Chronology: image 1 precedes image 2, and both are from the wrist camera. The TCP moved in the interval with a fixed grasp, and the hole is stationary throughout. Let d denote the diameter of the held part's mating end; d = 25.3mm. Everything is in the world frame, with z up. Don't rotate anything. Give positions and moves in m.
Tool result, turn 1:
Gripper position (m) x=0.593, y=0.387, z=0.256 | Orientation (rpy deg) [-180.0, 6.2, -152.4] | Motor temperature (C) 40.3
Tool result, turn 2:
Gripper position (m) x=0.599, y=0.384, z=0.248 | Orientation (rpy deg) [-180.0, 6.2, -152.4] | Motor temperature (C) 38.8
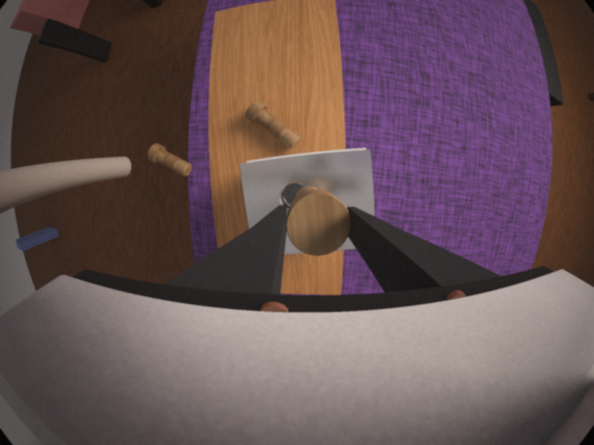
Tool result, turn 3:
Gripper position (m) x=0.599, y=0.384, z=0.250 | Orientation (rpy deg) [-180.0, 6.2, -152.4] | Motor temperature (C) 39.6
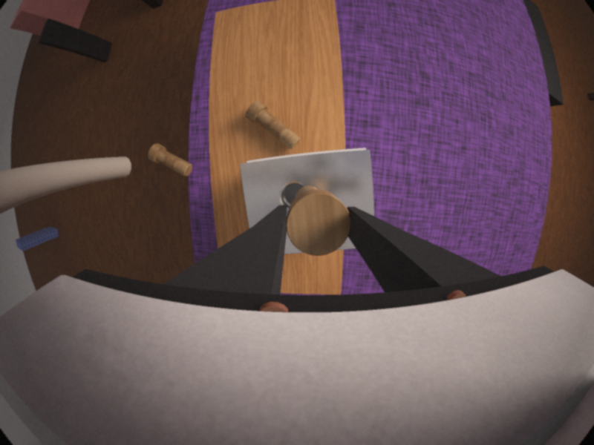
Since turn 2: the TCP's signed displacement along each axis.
x=0.000, y=0.000, z=0.002
